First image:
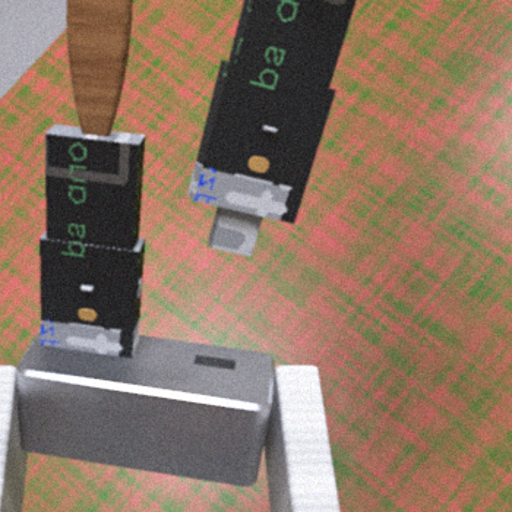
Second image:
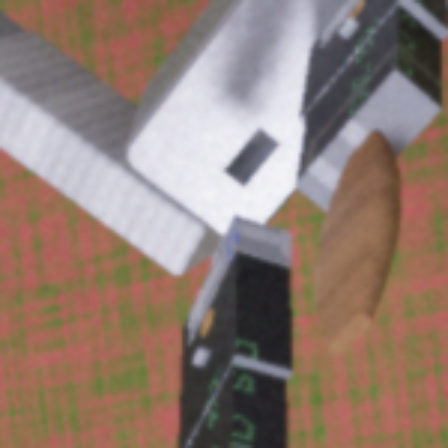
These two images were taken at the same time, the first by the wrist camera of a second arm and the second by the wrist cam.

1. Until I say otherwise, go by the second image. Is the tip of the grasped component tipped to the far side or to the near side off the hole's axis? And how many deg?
13° to the near side
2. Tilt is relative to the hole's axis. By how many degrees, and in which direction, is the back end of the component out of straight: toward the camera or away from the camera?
13°, away from the camera
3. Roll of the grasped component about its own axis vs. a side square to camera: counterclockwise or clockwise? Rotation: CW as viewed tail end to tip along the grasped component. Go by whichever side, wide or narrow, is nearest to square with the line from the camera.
clockwise
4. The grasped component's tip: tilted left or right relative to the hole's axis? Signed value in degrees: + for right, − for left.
-7
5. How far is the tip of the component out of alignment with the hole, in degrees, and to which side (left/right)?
7 degrees, left
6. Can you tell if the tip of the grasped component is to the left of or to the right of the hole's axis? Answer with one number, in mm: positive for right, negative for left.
0
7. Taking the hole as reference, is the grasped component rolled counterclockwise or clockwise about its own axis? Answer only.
counterclockwise
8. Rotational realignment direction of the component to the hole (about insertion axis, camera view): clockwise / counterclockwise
clockwise
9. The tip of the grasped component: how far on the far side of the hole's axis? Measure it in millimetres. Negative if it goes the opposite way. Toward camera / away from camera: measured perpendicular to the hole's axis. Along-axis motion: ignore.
0
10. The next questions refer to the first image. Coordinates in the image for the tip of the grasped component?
(228, 250)
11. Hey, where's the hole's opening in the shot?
(214, 362)
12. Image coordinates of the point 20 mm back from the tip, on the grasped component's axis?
(267, 112)
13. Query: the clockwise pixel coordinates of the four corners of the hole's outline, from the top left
(195, 354), (236, 360), (234, 369), (193, 363)
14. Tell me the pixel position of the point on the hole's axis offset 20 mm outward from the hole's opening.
(230, 248)
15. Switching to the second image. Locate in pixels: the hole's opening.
(251, 157)
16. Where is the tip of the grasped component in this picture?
(235, 239)
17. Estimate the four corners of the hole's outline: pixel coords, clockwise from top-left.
(259, 125), (282, 144), (244, 188), (221, 171)
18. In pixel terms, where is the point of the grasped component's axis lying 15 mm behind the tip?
(234, 343)
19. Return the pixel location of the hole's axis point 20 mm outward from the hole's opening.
(234, 241)
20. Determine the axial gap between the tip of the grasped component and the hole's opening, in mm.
20
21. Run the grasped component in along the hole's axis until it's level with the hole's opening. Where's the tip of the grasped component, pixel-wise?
(252, 156)
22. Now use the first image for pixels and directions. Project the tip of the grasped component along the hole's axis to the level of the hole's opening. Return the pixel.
(213, 362)
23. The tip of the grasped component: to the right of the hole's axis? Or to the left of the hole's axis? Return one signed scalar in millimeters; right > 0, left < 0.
0
